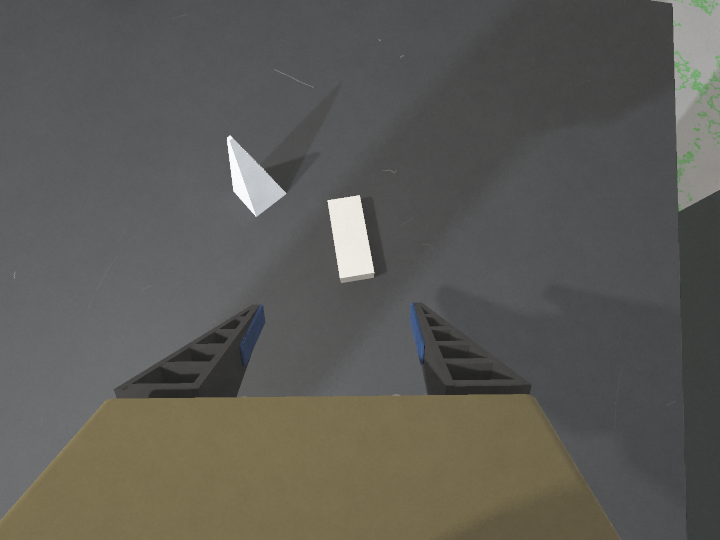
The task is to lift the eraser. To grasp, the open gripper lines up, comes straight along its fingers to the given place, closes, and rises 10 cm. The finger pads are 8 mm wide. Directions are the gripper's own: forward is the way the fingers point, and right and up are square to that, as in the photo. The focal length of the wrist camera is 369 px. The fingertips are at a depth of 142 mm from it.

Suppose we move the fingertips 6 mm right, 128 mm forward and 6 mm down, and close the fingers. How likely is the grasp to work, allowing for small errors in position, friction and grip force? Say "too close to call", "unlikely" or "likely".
too close to call

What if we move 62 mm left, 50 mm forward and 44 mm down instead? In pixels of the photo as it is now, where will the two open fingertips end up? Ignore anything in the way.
(184, 338) and (284, 336)

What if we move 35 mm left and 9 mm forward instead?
(183, 303) and (320, 301)

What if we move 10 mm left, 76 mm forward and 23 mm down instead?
(283, 282) and (376, 280)

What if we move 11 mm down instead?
(267, 337) and (409, 335)
